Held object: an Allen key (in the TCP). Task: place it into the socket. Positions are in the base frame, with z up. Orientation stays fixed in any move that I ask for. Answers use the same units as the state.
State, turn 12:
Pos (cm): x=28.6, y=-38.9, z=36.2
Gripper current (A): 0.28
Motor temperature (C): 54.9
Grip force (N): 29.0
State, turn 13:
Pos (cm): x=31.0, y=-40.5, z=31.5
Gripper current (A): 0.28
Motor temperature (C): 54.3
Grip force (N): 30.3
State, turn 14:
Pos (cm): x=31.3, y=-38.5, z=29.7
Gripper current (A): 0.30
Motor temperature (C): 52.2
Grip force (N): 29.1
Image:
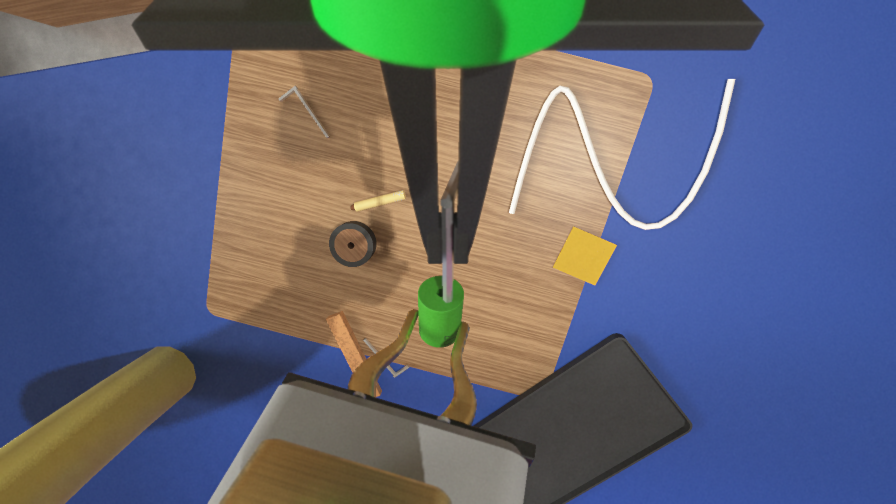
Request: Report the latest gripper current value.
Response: 0.30 A

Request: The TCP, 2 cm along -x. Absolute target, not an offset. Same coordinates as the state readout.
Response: x=29.3, y=-38.5, z=29.7
